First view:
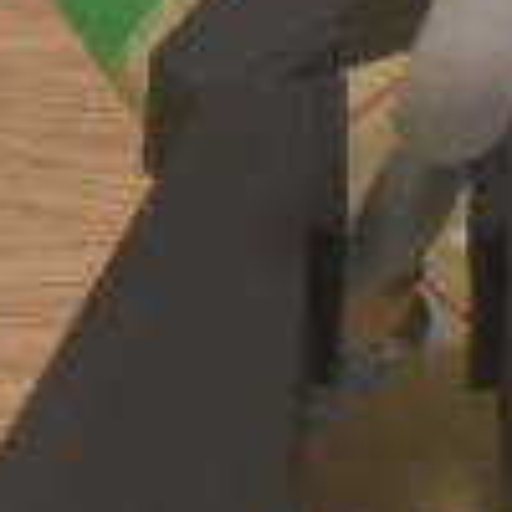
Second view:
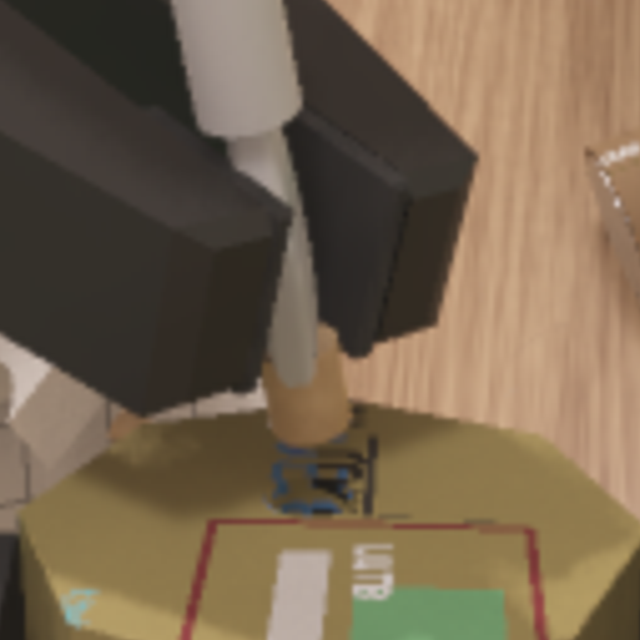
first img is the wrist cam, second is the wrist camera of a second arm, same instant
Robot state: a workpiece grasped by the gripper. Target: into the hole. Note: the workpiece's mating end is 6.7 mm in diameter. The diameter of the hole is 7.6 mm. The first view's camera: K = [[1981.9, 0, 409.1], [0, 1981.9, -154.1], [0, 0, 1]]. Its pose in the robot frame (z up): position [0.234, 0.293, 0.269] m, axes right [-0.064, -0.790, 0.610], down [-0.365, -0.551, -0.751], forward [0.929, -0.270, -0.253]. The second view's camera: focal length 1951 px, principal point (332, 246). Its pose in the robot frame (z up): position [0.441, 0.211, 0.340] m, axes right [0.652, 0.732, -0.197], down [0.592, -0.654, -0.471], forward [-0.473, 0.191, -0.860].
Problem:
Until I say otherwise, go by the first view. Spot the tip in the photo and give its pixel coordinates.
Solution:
(362, 310)
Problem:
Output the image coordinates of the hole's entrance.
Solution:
(387, 318)
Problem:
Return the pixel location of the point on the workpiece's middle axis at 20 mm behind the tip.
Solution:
(421, 176)
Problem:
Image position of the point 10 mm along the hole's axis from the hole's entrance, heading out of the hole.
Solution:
(388, 254)
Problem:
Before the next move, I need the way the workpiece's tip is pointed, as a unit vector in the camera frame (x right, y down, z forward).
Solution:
[-0.24, 0.67, 0.70]
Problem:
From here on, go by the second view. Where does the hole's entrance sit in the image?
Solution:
(311, 496)
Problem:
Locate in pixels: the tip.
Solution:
(312, 424)
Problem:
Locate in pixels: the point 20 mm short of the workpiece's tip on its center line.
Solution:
(268, 207)
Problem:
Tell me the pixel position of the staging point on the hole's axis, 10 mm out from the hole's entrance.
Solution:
(312, 382)
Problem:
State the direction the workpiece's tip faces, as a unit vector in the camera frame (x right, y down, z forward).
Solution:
[0.16, 0.88, 0.44]
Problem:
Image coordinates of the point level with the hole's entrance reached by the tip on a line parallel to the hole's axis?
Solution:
(312, 480)
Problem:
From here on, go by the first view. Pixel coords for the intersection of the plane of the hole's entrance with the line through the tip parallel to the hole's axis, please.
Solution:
(362, 342)
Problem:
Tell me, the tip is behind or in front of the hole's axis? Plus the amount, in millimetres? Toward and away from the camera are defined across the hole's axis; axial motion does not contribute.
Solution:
in front, 2.3 mm
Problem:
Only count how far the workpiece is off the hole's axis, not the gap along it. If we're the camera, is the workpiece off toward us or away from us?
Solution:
toward us
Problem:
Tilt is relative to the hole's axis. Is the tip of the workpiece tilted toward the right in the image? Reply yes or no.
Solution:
no
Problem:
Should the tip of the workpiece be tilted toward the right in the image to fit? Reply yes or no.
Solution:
yes
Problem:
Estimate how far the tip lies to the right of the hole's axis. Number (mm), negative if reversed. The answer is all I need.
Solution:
-2.1
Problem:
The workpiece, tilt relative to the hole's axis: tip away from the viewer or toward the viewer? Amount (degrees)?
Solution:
away, 1 deg
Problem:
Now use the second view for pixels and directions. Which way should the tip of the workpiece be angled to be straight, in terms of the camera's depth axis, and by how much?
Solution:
Toward the camera, 9°
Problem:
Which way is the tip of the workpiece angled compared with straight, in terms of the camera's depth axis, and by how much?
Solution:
Away from the camera, 9°
